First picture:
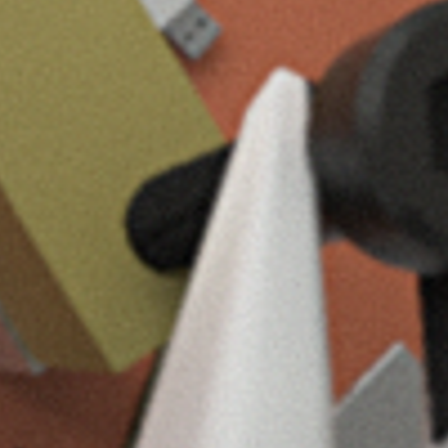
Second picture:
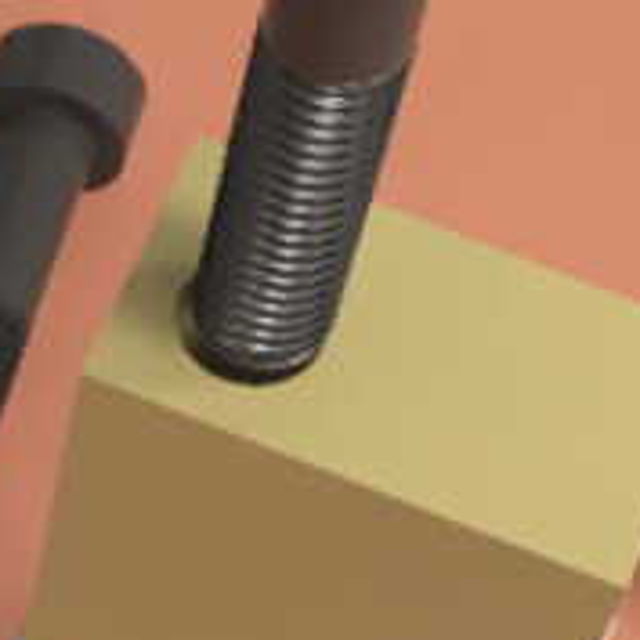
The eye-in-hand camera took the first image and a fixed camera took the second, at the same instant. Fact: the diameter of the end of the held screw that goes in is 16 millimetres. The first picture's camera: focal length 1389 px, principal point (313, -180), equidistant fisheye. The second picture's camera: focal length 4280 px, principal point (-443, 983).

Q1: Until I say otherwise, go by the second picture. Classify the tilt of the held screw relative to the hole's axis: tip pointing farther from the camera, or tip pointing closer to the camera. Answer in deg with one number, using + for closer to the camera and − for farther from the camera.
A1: 0
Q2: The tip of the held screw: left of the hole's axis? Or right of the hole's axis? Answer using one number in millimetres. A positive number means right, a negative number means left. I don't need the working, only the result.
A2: 0.8
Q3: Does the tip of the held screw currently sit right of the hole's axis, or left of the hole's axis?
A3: right
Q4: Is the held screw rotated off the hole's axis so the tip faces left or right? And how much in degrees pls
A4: 0°
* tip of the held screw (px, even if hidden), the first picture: (176, 219)
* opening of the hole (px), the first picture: (176, 224)
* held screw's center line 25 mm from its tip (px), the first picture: (228, 205)
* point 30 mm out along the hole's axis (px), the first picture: (240, 206)
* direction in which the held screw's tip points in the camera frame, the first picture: [-0.37, 0.34, 0.86]
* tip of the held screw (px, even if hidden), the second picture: (261, 312)
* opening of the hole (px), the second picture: (250, 321)
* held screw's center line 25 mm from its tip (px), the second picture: (298, 176)
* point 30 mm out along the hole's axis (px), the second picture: (295, 157)
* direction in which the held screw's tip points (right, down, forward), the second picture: [0.00, 0.42, 0.91]
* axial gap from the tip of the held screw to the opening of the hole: 1.9 mm
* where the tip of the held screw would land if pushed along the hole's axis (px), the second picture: (258, 322)
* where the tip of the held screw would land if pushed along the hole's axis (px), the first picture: (173, 220)
